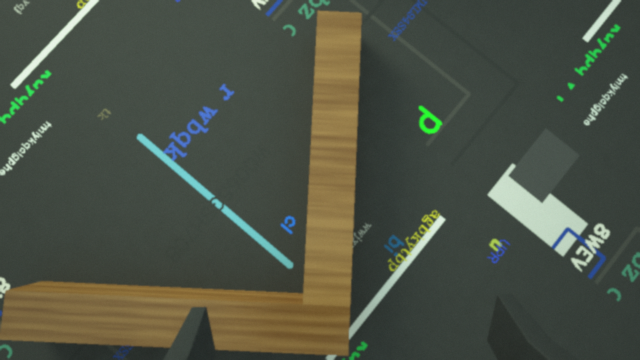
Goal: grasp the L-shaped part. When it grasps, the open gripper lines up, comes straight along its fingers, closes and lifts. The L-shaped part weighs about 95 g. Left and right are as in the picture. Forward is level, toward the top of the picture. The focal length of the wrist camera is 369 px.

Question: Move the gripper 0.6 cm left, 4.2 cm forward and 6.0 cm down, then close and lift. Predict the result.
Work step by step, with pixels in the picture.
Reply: Open fingertips: [236, 202] and [418, 195]
Their height above the table: 1.9 cm
Way in: clear.
The fingers overlap it by 1.0 cm from their tips.
Width at the pads: 2.3 cm
Once gripped, the pads press on it head-on.
Weight: about 95 g
Center of mass: [256, 239]
The pads can hold that.
Answer: It's held firmly, and lifts cleanly.
